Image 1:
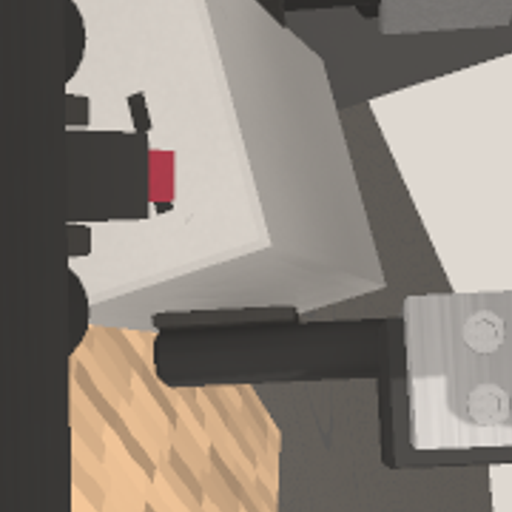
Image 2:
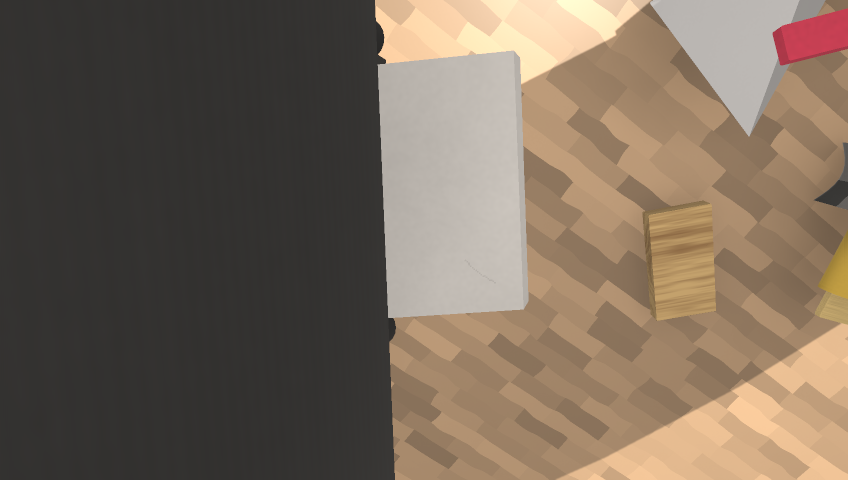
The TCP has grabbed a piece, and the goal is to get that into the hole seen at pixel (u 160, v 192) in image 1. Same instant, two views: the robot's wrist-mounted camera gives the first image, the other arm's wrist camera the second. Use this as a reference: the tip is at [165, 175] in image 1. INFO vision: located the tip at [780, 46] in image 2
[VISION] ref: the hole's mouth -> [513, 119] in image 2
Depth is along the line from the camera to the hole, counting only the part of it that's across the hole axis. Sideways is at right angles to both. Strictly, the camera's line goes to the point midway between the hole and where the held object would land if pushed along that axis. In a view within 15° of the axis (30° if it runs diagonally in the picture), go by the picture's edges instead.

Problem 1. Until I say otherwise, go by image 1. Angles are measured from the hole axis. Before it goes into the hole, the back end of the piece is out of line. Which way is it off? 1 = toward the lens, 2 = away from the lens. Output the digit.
1
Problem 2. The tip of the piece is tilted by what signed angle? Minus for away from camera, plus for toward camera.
-6°
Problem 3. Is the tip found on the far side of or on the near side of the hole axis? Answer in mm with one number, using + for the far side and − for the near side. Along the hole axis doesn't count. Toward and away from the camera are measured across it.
-12.1
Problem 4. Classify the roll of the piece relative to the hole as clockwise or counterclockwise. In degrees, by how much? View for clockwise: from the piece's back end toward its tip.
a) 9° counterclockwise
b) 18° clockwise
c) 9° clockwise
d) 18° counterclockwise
b
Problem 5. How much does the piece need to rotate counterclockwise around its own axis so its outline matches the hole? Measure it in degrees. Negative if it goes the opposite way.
18
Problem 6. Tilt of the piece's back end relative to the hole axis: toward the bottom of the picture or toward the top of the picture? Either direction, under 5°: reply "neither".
down
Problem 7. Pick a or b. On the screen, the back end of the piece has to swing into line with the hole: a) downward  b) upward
b
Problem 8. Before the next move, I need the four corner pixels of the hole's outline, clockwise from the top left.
[146, 176], [163, 170], [173, 209], [156, 215]
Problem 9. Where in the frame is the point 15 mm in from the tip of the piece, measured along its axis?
[97, 176]
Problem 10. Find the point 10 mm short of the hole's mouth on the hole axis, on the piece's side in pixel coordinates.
[122, 178]
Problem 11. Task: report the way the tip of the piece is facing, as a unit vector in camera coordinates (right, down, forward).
[0.30, -0.11, 0.95]
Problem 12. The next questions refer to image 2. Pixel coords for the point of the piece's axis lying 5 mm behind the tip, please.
[827, 34]
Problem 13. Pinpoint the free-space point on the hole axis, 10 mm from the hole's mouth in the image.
[586, 113]
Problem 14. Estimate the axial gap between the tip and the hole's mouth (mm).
28.8 mm
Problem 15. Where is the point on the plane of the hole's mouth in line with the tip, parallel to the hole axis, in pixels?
[522, 72]
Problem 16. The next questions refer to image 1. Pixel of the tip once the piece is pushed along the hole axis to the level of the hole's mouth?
[269, 219]
